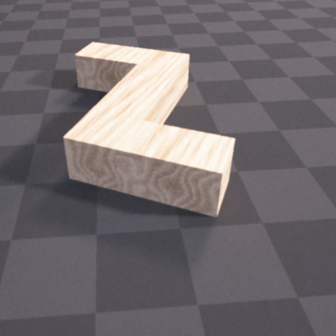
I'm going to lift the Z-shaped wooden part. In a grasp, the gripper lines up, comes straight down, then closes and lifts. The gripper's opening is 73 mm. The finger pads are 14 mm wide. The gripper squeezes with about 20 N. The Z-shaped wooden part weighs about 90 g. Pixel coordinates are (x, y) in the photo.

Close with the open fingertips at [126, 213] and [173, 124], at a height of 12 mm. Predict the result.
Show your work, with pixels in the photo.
Way in: clear.
The fingers overlap it by 13 mm from their tips.
Width at the pads: 27 mm
Once gripped, the pads press on it head-on.
Weight: about 90 g
Center of mass: [138, 106], 55 mm horizontally from the middle of where it's gripped
The pads can hold that.
Answer: It's held firmly, and lifts cleanly.
